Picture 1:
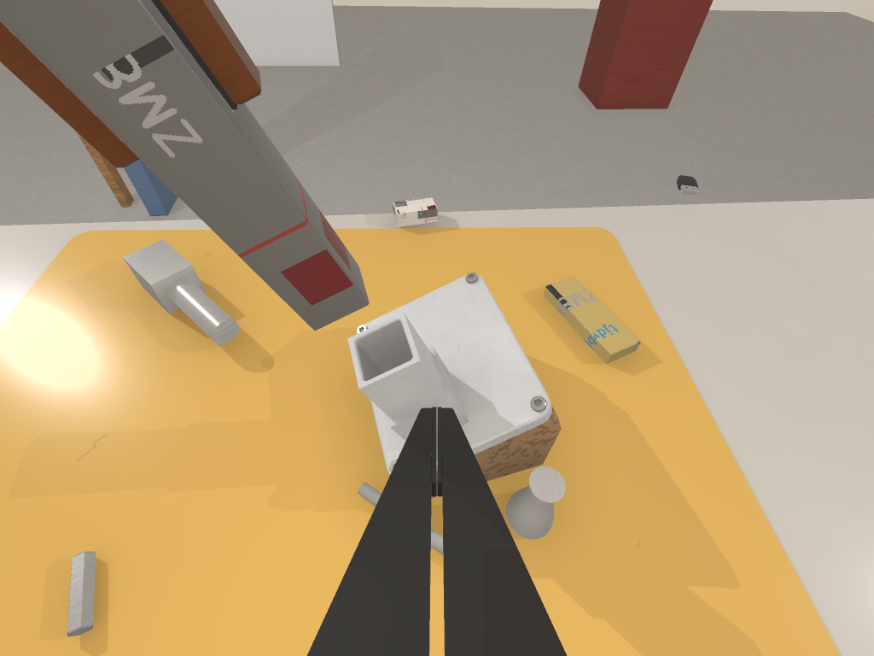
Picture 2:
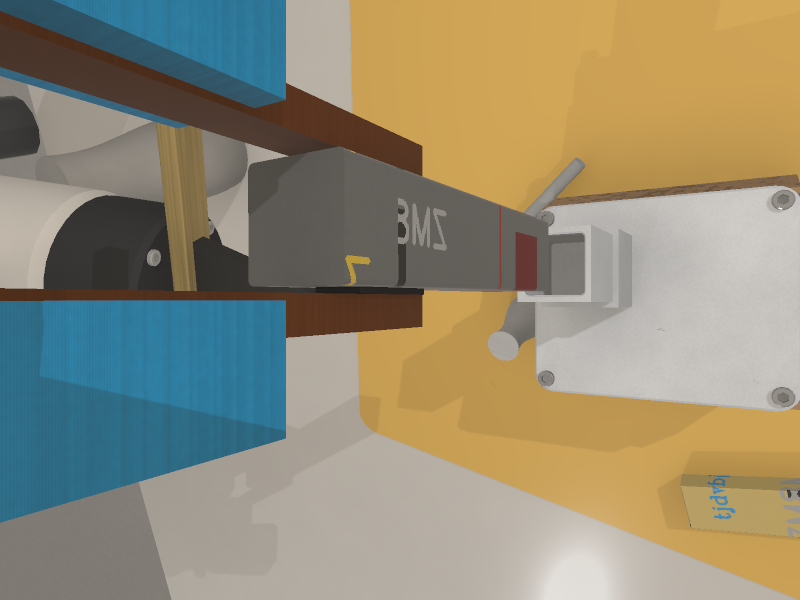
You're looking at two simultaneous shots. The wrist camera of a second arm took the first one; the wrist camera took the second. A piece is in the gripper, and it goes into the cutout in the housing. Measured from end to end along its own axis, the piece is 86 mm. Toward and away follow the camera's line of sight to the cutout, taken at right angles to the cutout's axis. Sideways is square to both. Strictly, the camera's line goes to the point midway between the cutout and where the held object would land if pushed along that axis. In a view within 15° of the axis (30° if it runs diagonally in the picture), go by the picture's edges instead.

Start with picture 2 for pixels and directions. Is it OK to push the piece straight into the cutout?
Yes. It's lined up and straight, so guide it straight in.
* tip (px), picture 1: (336, 296)
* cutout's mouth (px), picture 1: (382, 348)
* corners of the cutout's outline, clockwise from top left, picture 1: (353, 340), (399, 318), (413, 358), (363, 381)
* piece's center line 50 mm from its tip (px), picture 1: (220, 157)
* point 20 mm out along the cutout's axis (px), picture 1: (356, 318)
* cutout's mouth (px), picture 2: (552, 264)
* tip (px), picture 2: (515, 257)
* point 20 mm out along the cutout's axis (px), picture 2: (531, 261)
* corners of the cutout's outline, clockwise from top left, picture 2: (523, 236), (583, 232), (583, 295), (523, 295)
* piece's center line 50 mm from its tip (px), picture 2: (421, 242)
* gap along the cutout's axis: 32.7 mm
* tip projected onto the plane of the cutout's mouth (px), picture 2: (552, 264)
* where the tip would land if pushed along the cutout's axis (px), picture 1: (381, 349)
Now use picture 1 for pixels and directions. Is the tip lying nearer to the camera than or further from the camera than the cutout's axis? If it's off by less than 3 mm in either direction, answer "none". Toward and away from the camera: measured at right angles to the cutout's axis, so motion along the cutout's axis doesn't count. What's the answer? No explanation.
none
